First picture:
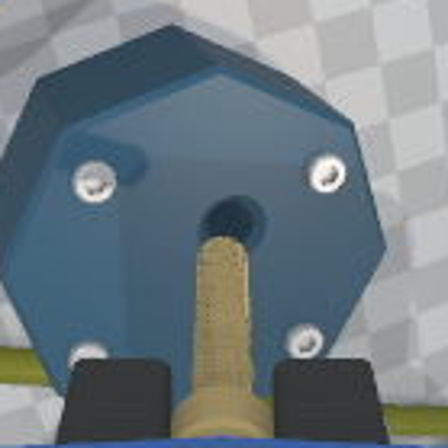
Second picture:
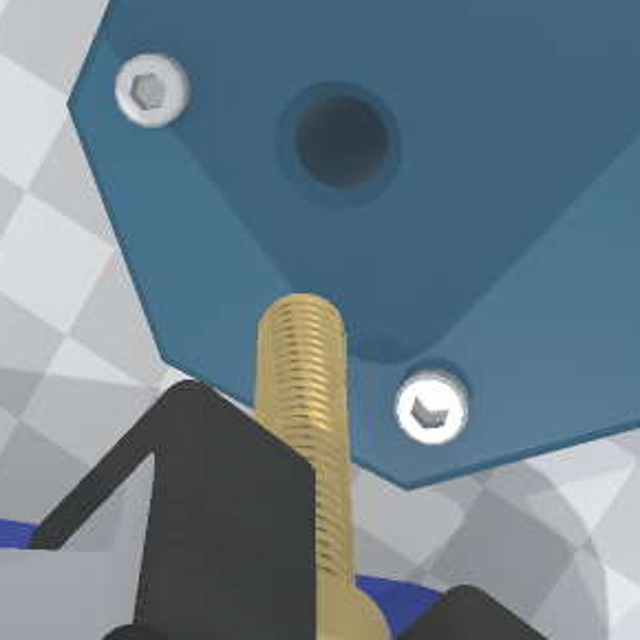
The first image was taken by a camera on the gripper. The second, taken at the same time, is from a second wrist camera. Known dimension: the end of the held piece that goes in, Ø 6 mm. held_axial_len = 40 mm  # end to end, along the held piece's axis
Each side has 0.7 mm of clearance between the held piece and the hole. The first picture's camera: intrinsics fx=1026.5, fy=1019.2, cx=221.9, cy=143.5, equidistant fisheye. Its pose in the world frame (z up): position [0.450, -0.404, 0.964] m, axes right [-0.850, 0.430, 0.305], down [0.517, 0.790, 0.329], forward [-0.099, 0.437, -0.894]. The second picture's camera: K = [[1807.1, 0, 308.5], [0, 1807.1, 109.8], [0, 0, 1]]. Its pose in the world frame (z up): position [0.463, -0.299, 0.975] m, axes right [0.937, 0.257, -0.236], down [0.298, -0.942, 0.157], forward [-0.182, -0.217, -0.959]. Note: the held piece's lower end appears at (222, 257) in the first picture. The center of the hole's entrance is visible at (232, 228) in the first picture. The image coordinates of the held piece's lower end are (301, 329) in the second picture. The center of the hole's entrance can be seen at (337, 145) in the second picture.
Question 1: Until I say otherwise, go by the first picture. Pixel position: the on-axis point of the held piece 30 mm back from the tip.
(222, 401)
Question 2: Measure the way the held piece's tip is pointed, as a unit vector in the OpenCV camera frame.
[0.00, -0.35, 0.94]
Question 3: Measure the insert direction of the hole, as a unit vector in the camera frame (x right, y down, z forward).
[-0.30, -0.33, 0.89]
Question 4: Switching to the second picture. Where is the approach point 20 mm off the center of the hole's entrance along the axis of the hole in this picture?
(271, 197)
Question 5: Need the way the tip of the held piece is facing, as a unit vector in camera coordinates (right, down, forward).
[0.00, -0.35, 0.94]
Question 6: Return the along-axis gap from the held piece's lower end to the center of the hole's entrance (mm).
19.1 mm
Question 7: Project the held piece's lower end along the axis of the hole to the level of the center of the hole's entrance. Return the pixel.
(360, 263)
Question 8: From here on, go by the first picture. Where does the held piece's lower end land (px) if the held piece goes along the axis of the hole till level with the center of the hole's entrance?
(179, 198)
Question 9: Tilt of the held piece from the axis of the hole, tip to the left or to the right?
right
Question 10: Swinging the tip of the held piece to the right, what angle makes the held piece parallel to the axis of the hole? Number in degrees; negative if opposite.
-18
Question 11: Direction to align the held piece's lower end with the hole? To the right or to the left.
right
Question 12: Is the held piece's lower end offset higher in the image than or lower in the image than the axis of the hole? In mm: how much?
higher, 5.6 mm
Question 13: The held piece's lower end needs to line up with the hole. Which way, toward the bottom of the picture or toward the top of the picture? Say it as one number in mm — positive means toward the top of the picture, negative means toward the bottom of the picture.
-5.6
